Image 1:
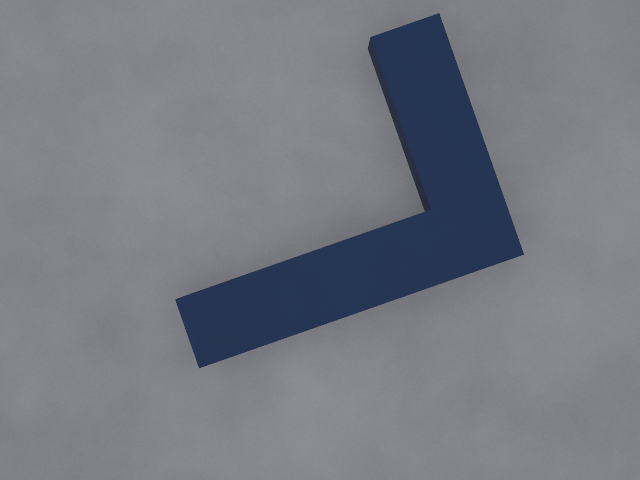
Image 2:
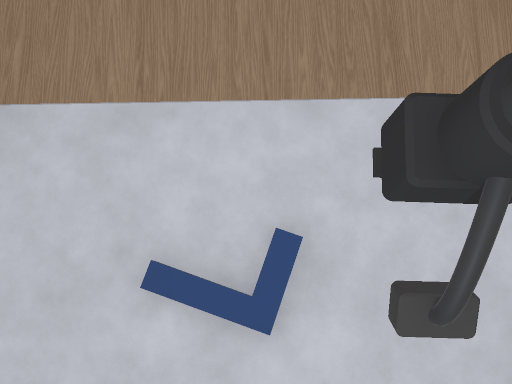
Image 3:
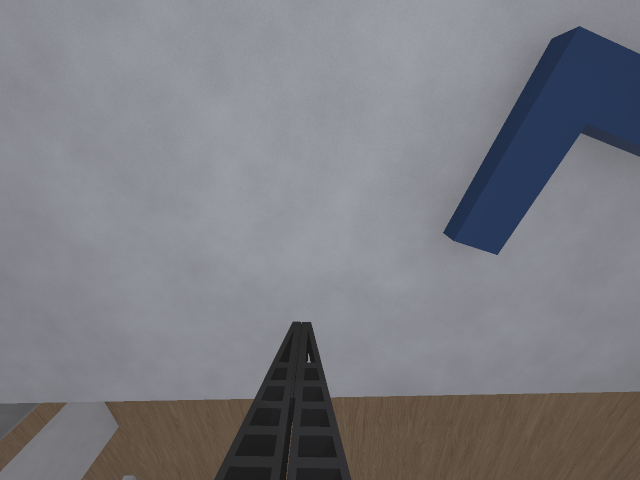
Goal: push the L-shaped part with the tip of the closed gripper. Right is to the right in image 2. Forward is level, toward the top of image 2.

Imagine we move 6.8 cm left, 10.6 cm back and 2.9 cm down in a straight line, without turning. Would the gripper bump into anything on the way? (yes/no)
no
